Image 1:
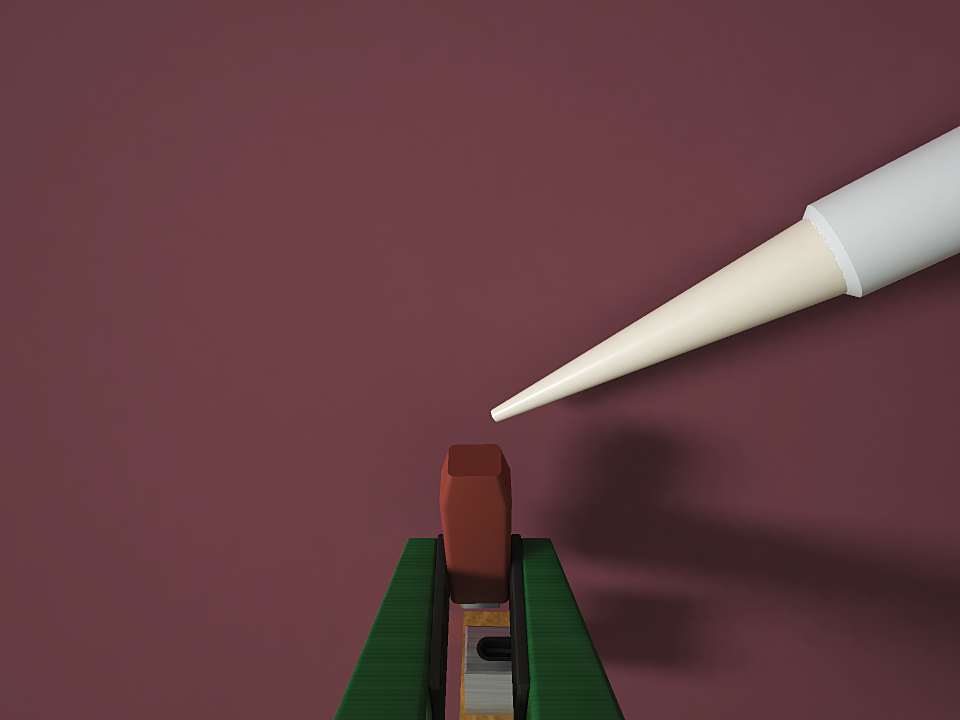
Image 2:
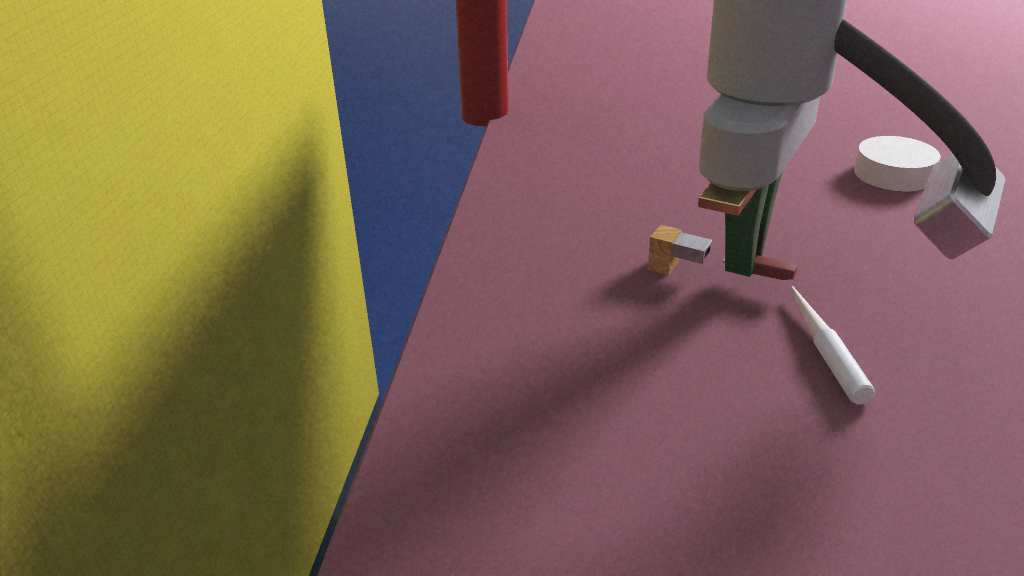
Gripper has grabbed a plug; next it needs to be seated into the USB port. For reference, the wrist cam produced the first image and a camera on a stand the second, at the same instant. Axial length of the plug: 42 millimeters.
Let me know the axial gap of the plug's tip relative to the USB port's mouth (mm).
9

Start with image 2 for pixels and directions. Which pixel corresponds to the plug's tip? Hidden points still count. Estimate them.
(724, 258)

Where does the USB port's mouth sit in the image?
(707, 252)

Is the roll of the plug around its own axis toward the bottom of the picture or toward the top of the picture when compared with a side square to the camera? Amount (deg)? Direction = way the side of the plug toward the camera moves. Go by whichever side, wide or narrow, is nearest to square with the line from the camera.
Hard to tell from this view: somewhere between 22.0 degrees down and 56.0 degrees down. A closer look or another angle would help.

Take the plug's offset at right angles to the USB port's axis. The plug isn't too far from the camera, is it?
Yes, it is.

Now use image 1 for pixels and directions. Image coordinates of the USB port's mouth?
(503, 648)

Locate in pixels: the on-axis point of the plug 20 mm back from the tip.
(478, 544)

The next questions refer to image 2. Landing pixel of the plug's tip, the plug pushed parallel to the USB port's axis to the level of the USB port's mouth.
(709, 254)

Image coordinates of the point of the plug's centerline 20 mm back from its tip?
(757, 265)

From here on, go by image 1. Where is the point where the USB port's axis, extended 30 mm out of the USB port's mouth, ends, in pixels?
(508, 561)

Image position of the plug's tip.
(481, 602)

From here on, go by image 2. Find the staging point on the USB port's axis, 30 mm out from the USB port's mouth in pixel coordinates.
(756, 264)

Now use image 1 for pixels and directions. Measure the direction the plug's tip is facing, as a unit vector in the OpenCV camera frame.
[0.02, 0.76, 0.65]

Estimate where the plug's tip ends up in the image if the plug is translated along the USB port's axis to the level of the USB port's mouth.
(480, 627)
